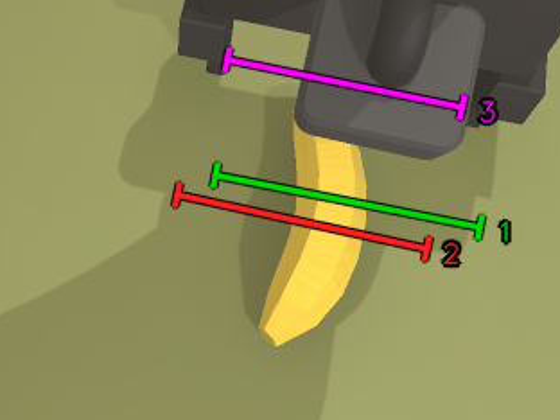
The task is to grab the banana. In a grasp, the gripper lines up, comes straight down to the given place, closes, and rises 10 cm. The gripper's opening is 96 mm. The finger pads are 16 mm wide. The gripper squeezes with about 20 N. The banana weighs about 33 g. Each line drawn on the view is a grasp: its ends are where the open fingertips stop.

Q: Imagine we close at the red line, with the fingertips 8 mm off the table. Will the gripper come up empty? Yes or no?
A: No
